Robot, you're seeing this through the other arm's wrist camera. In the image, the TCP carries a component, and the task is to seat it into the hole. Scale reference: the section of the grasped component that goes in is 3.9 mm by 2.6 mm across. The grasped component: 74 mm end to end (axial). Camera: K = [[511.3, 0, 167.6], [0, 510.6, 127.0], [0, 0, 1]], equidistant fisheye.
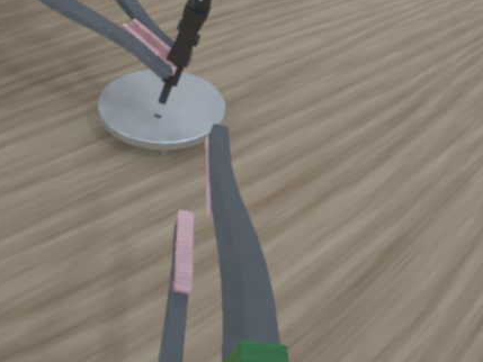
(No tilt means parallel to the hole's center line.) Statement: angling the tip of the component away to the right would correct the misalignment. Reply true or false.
true

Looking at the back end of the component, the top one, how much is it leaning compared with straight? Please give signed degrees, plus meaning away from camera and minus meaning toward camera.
-11°

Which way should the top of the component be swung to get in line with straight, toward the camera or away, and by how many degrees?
Away from the camera, 11°

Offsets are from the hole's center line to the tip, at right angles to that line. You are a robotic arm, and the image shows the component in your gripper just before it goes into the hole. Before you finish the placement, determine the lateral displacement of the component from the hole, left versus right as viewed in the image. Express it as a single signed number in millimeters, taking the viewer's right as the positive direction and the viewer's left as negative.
+1.7 mm

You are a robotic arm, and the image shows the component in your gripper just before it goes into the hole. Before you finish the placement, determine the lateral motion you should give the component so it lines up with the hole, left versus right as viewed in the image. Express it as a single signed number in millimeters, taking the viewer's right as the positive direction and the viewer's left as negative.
-1.7 mm

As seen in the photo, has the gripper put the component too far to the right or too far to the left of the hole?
It has put it too far to the right.

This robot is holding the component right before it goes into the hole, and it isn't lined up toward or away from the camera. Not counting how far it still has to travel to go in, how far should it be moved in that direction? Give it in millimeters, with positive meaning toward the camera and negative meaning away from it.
-4.2 mm
